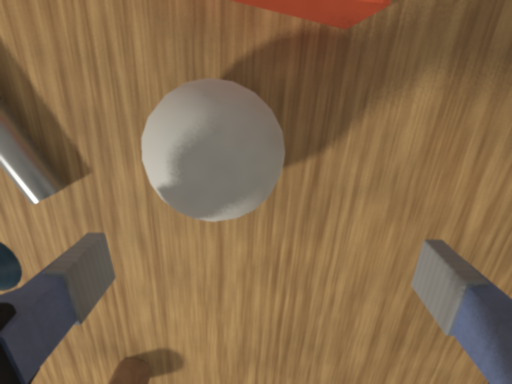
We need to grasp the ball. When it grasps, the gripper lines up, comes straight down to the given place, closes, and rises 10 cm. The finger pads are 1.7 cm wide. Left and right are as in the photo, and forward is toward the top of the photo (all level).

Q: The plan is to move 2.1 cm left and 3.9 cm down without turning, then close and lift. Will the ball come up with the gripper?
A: No
